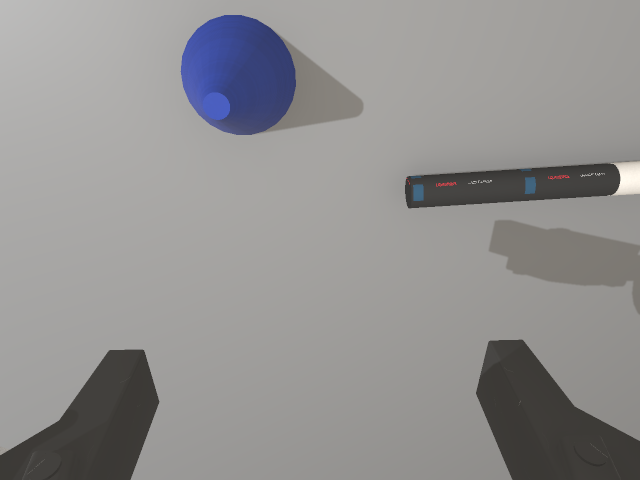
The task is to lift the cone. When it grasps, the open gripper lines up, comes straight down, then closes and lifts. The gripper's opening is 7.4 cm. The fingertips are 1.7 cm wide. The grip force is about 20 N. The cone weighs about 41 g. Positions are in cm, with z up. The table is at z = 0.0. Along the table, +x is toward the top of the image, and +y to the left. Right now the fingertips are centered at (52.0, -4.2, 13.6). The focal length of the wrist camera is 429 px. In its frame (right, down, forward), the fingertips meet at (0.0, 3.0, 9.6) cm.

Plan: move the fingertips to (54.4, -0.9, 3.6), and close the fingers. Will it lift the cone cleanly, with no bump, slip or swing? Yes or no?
No
